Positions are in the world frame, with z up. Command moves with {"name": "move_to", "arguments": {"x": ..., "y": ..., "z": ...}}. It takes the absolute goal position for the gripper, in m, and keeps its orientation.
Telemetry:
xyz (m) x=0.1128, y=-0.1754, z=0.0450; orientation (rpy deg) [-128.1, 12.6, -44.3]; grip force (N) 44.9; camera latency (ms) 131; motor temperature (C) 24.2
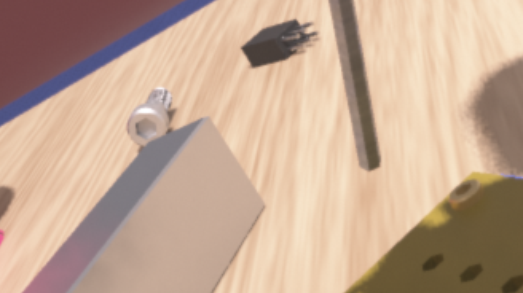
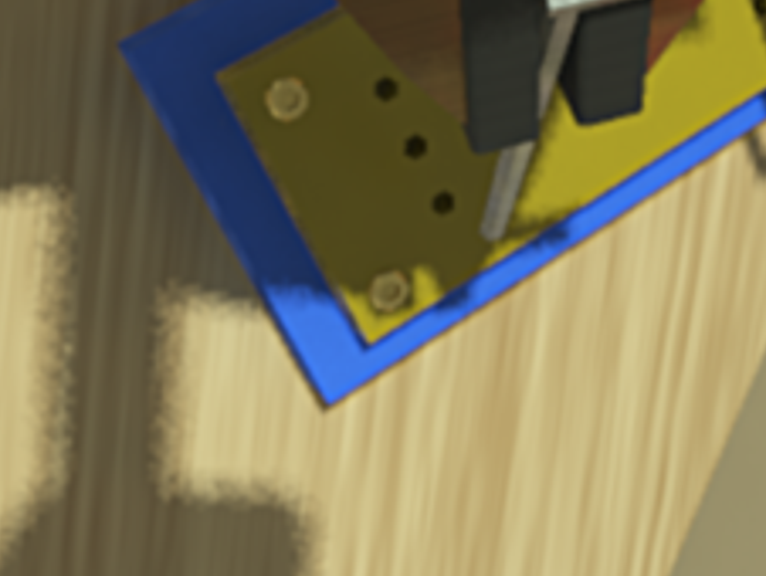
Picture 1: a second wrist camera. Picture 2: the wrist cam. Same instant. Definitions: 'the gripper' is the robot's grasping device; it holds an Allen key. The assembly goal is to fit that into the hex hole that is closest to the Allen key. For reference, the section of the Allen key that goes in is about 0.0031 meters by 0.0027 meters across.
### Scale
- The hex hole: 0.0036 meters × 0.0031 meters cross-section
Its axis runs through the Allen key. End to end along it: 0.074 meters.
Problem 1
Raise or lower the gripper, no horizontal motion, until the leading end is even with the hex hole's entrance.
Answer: {"name": "move_to", "arguments": {"x": 0.1128, "y": -0.1754, "z": 0.0291}}
